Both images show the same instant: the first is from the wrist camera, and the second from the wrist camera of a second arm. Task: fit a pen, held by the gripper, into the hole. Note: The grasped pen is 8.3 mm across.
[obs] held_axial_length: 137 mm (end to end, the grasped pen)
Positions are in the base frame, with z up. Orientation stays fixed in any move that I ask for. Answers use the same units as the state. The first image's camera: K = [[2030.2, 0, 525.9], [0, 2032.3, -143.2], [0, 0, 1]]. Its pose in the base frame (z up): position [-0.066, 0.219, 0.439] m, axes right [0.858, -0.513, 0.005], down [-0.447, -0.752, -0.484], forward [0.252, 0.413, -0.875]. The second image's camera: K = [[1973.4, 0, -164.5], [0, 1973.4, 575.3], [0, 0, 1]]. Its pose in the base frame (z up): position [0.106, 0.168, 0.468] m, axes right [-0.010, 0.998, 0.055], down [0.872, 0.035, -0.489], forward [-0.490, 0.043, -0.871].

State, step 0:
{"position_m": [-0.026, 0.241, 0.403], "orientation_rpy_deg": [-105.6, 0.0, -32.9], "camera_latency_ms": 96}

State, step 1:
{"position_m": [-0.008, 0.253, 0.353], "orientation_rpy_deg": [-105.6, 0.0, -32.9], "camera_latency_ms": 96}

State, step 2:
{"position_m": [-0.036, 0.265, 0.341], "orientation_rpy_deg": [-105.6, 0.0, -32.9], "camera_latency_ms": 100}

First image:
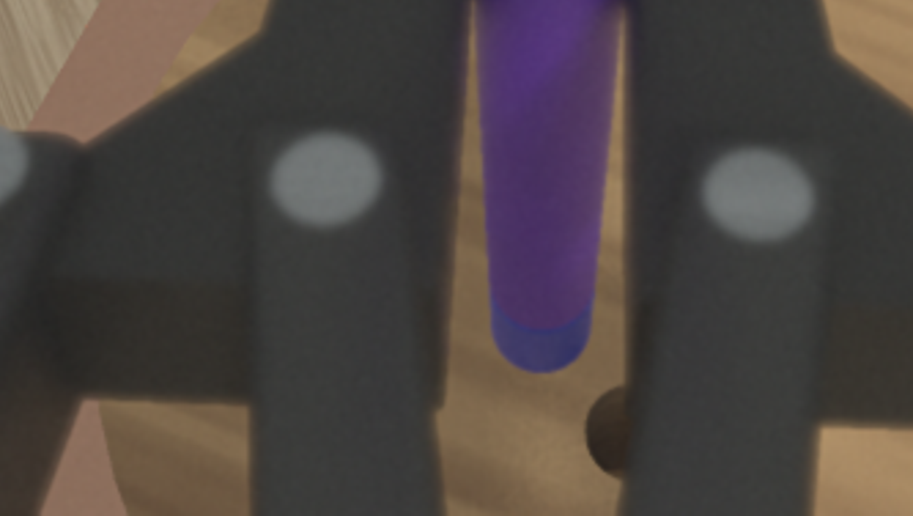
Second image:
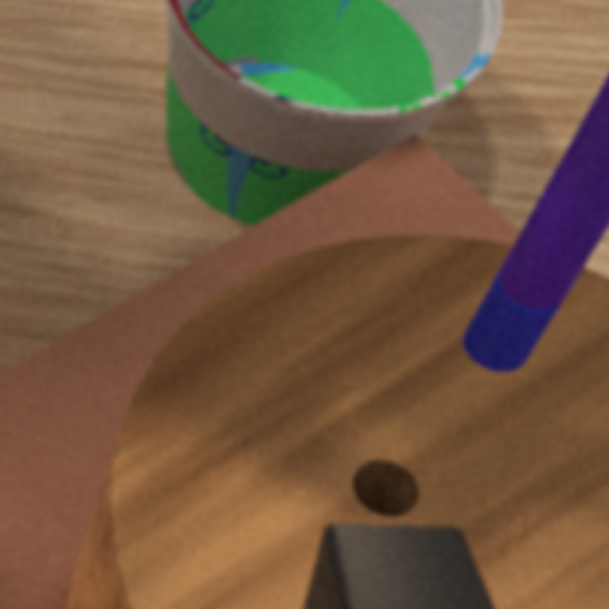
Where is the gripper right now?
[-0.036, 0.265, 0.341]
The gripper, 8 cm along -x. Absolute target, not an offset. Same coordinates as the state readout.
[-0.116, 0.265, 0.341]
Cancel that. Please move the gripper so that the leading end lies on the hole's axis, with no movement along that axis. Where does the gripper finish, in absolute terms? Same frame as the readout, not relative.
[-0.030, 0.258, 0.341]
